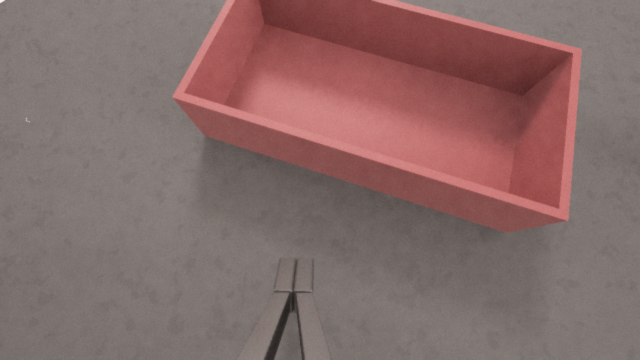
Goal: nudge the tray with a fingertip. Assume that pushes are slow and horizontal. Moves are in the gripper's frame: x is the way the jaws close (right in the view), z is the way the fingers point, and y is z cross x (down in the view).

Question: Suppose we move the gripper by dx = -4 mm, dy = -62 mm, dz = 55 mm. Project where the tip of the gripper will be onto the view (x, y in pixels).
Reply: (296, 116)

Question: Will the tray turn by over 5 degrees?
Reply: Yes.
